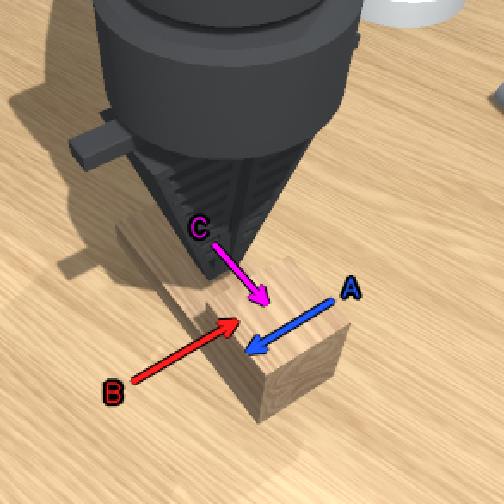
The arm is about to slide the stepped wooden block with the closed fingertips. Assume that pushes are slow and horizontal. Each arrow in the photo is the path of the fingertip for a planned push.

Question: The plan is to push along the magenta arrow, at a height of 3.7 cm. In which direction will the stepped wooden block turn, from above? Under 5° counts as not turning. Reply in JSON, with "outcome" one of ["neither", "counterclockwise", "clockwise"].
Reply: {"outcome": "neither"}
